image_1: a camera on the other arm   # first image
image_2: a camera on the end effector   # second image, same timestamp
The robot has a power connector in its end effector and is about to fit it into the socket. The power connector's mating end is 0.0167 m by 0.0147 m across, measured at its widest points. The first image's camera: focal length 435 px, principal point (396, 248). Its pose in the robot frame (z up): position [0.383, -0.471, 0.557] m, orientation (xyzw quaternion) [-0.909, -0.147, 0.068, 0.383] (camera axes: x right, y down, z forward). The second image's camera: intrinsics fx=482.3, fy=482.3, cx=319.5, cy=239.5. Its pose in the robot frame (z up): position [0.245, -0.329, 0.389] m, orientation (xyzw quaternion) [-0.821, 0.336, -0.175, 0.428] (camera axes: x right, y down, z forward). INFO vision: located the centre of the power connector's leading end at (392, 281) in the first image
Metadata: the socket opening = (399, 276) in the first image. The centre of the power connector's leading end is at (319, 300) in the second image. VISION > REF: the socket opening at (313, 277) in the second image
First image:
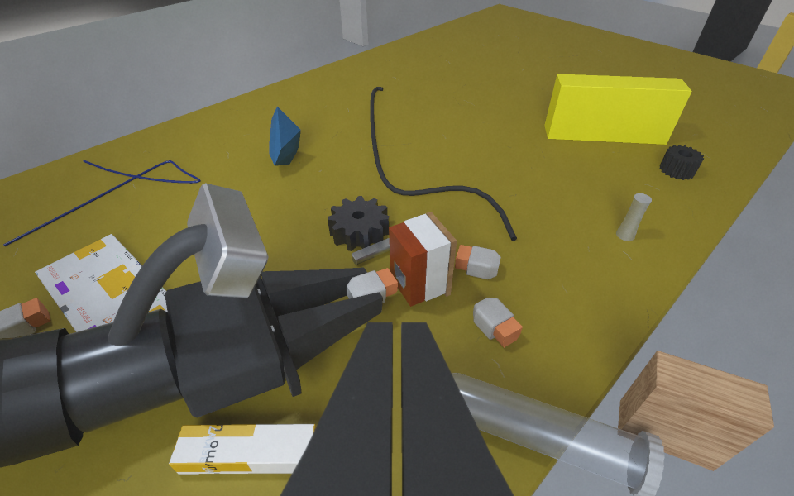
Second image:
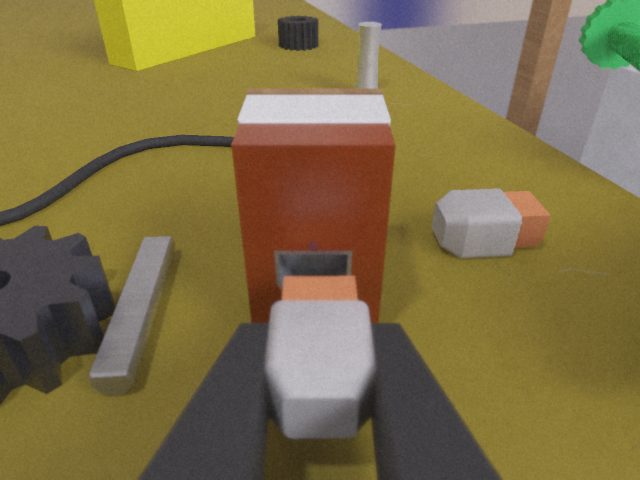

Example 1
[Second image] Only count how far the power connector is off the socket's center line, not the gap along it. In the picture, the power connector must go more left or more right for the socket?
More left

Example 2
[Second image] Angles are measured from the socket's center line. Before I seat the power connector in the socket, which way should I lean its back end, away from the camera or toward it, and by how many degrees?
Away from the camera, by 3.8 degrees.

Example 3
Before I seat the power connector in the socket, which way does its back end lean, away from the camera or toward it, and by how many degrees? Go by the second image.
Toward the camera, by 3.8 degrees.

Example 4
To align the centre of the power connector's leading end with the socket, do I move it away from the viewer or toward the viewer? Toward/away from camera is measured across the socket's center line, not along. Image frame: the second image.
toward

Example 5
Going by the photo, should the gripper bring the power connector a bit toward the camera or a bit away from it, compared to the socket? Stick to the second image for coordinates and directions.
A bit toward the camera, 1.4 mm.

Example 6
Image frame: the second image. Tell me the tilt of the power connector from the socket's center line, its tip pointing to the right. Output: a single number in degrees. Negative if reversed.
-0.3
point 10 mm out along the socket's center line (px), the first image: (388, 280)
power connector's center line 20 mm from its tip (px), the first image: (368, 290)
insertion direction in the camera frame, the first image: [0.89, -0.32, 0.32]
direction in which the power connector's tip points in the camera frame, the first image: [0.89, -0.28, 0.36]
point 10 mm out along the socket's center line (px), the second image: (313, 304)
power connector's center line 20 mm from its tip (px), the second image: (319, 359)
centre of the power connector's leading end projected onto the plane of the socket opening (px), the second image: (319, 282)
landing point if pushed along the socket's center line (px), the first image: (400, 278)

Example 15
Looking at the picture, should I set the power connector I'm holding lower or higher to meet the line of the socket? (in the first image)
higher
